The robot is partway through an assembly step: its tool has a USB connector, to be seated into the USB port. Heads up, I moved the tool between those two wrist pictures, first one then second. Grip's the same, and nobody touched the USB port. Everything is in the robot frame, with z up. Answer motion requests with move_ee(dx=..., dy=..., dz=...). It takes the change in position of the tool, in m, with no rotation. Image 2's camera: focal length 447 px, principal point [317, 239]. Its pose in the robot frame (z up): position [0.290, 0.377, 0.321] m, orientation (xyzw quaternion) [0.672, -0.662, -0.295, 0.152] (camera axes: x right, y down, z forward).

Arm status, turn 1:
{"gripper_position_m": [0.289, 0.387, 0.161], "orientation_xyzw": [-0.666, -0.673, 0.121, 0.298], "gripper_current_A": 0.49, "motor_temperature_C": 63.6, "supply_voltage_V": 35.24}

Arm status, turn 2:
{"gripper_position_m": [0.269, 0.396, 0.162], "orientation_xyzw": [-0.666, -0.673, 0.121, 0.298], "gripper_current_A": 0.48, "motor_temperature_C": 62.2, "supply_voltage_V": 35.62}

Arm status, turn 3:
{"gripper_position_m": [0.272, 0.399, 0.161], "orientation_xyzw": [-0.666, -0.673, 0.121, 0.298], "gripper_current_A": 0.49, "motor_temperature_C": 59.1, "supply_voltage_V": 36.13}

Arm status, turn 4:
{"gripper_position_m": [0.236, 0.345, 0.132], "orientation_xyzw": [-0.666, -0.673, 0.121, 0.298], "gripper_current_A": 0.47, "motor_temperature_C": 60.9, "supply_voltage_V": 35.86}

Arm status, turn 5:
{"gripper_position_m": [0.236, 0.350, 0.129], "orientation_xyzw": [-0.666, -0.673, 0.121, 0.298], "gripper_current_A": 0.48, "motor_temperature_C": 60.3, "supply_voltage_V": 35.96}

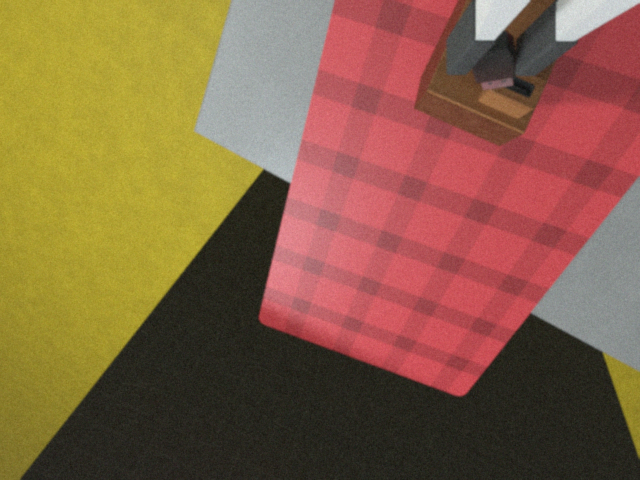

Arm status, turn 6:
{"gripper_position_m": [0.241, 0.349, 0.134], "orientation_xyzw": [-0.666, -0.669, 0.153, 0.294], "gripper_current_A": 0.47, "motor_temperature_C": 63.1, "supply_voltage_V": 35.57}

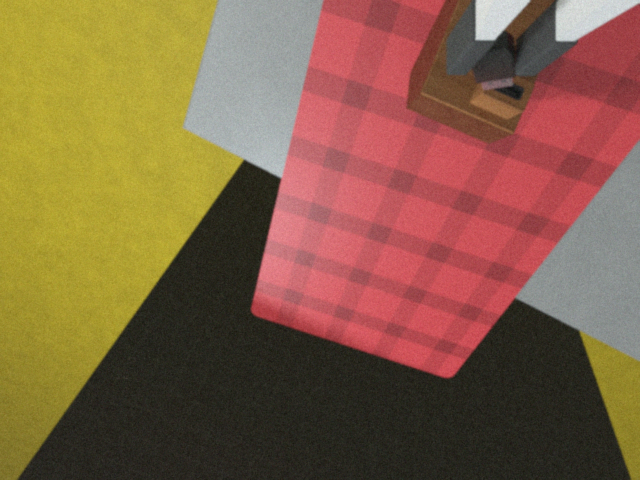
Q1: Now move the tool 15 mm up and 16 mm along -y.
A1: move_ee(dx=0.000, dy=-0.016, dz=0.015)
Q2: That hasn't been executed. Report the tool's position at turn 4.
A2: [0.236, 0.345, 0.132]
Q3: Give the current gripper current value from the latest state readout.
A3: 0.47 A
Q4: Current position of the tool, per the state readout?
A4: [0.241, 0.349, 0.134]
